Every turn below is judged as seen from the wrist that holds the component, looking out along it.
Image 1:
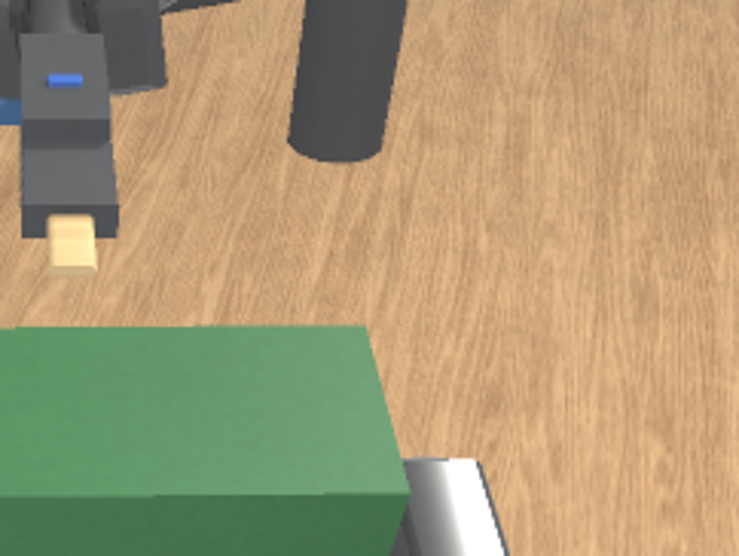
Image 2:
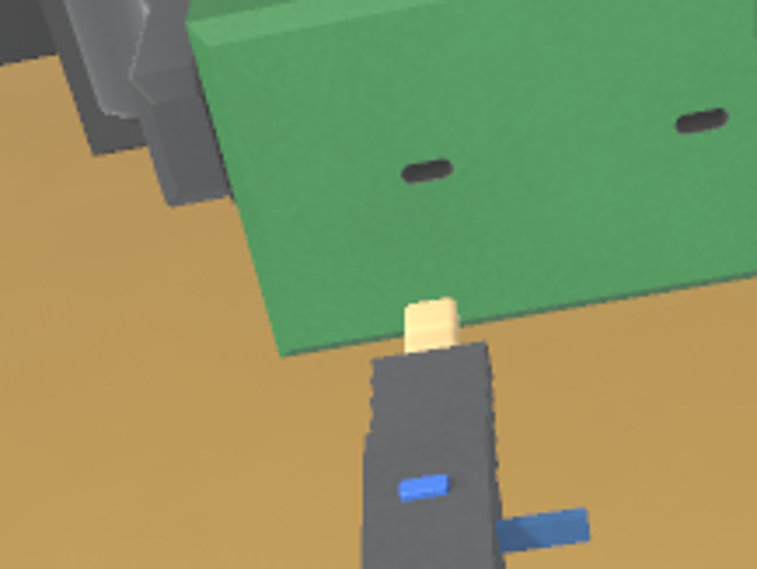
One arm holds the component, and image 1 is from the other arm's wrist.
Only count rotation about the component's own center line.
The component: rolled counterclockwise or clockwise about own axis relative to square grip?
Counterclockwise
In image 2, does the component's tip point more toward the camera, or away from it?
Away
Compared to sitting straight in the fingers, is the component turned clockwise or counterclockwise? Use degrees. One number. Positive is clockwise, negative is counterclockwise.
-10.4
